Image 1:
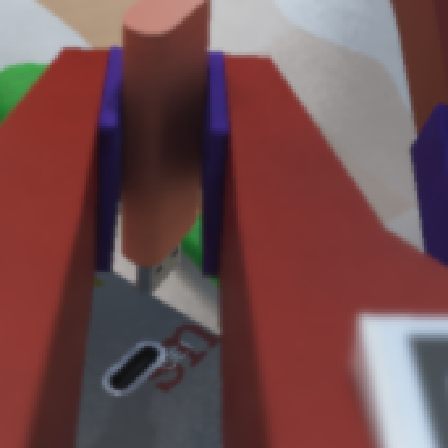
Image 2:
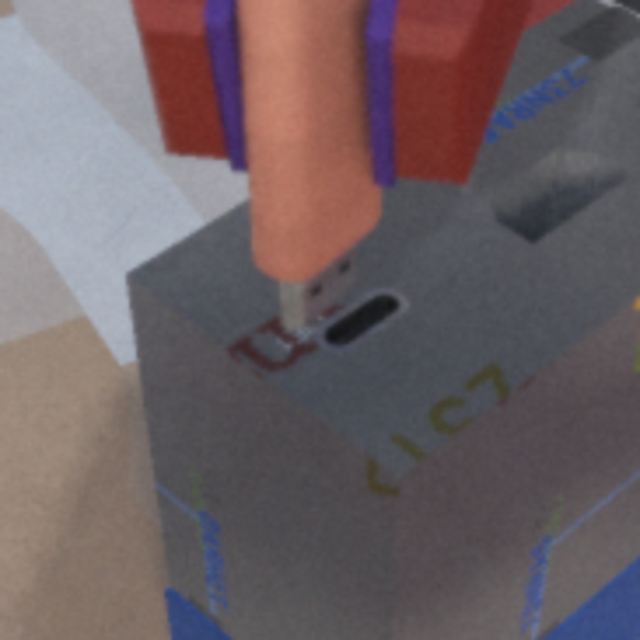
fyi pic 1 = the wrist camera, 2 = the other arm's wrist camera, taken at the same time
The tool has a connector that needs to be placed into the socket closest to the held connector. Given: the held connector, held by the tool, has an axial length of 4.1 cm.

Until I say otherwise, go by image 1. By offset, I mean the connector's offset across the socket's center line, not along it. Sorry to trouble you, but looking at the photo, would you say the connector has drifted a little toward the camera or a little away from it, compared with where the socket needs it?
away
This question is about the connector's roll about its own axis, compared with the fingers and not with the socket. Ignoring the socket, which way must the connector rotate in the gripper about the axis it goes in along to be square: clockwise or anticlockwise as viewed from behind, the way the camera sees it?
anticlockwise
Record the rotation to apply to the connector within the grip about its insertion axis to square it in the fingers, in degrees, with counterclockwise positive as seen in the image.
+30.7°
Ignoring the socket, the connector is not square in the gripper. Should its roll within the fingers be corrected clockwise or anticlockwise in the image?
Anticlockwise
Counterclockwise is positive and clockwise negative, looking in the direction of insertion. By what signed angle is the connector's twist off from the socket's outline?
+5.7°
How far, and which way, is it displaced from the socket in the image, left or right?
2.6 mm right
